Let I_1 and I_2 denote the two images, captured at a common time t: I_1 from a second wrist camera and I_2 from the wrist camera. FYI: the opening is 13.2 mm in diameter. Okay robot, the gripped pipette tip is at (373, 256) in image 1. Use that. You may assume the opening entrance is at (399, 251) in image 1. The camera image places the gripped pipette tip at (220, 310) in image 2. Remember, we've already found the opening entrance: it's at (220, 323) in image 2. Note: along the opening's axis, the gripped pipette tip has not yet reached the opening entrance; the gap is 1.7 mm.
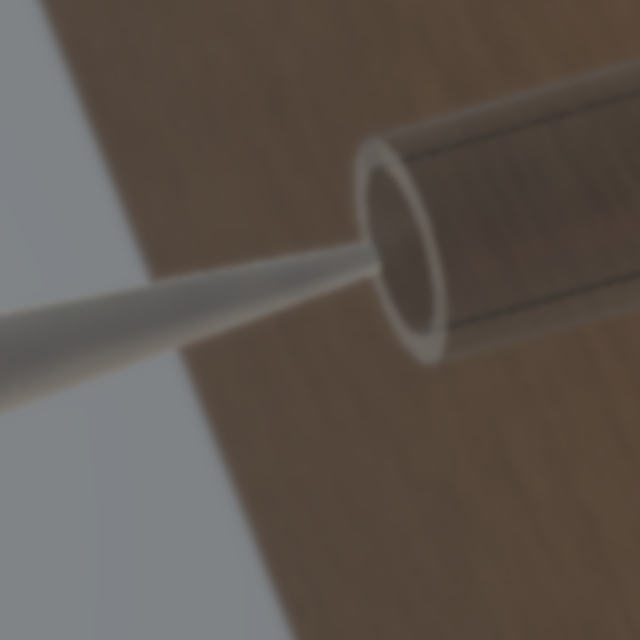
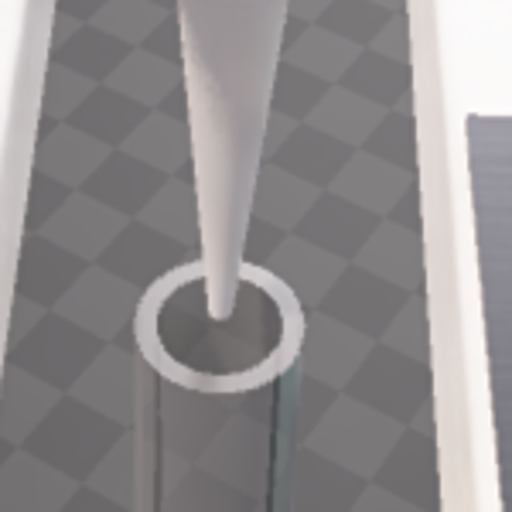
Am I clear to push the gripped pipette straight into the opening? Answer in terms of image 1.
Yes. It's lined up and straight, so slide it straight in.
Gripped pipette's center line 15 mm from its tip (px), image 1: (172, 313)
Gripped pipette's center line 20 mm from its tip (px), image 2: (226, 170)
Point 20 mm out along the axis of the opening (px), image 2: (224, 184)
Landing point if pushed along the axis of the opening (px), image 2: (220, 322)
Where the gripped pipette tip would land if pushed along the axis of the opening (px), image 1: (397, 250)
